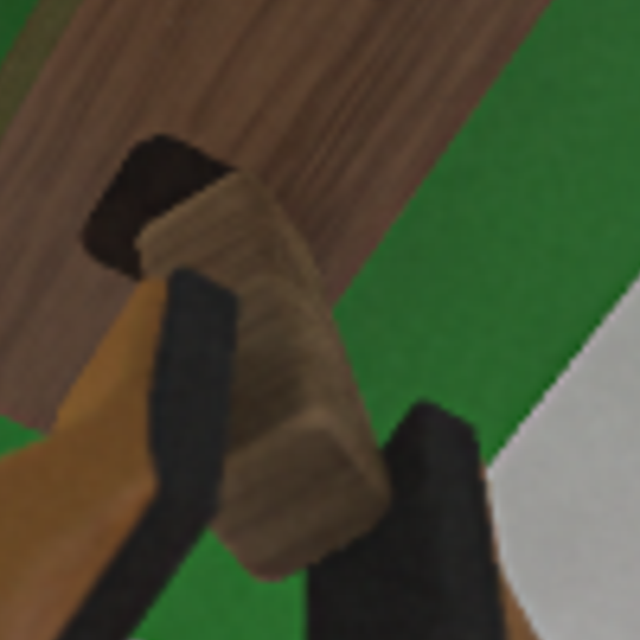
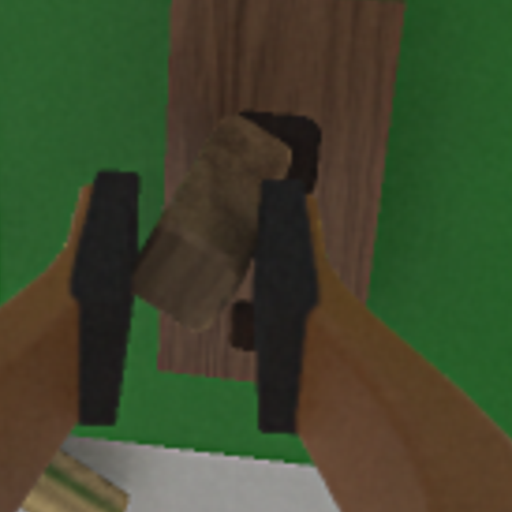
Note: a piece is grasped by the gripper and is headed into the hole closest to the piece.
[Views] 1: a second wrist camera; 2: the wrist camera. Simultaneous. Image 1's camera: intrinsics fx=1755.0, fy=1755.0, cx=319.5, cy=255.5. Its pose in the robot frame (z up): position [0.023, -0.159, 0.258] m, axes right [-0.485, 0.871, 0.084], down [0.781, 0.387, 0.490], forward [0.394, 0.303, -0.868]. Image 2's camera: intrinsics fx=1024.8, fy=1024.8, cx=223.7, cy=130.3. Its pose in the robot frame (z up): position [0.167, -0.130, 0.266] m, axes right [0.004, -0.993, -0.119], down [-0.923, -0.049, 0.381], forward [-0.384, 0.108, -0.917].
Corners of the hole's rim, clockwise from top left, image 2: (230, 108), (323, 117), (314, 201), (225, 191)

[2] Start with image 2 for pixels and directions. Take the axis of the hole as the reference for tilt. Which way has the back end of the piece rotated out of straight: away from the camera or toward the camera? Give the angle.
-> Away from the camera, 2°

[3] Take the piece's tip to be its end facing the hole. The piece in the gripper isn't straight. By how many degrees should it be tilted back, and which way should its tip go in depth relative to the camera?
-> 2°, tip away from the camera
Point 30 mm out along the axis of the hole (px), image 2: (257, 238)
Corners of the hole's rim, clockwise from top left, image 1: (147, 123), (287, 195), (206, 315), (68, 248)
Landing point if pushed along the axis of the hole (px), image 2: (244, 155)

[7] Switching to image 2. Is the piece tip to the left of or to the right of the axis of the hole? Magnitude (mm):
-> Left, 4.9 mm

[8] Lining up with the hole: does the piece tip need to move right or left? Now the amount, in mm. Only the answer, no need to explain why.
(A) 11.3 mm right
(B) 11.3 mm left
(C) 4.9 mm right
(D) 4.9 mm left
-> C
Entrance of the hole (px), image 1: (177, 222)

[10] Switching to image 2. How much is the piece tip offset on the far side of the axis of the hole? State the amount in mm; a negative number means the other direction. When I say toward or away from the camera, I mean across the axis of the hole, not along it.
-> 1.1

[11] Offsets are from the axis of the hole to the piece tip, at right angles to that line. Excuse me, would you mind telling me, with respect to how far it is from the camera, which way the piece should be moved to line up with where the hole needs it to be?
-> Nearer the camera

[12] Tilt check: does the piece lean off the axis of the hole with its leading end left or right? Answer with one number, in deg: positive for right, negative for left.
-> 6

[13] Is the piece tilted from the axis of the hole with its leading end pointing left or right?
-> Right
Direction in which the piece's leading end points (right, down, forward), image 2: [0.22, -0.39, 0.89]
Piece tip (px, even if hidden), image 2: (243, 157)

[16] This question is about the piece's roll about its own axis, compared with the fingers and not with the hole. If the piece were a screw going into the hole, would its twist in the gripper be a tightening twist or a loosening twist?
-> It would be a tightening twist of 27 degrees.

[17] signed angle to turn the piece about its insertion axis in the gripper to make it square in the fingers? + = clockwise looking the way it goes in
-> -27°
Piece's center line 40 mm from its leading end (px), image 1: (293, 499)
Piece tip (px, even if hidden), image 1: (224, 244)
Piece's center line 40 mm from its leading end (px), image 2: (183, 278)
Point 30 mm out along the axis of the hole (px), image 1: (182, 391)
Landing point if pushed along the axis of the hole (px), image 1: (223, 239)

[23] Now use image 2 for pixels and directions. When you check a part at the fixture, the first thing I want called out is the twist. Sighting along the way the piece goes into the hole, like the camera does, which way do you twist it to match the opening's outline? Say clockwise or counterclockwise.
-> counterclockwise
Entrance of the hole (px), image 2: (273, 155)

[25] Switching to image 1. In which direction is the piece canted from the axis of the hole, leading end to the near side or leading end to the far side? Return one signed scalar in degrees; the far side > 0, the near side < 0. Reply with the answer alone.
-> -2

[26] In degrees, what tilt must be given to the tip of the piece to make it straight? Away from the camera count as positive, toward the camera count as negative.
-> +2°
